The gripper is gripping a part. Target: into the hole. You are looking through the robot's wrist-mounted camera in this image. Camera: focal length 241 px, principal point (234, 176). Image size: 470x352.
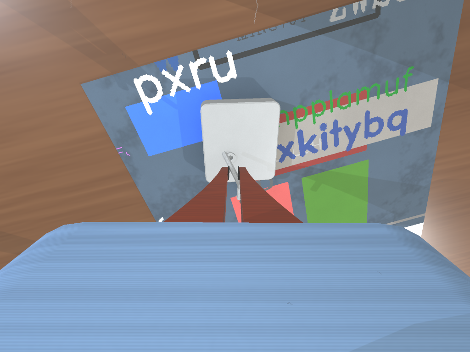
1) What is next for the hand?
Tilt the part's back end 11.0° left and 17.2° closer to the camera, pivoting on its tip. Move the part 4.0 mm right and 10.1 mm farther from the camera. Then guide it straight in.
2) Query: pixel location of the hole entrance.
(230, 158)
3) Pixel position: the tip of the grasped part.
(223, 153)
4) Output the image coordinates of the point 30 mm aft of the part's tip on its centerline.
(237, 179)
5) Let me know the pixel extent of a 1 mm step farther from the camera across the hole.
1.1
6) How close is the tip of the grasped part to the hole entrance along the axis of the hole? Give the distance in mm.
10.5 mm
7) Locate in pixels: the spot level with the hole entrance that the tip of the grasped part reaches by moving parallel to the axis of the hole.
(223, 147)
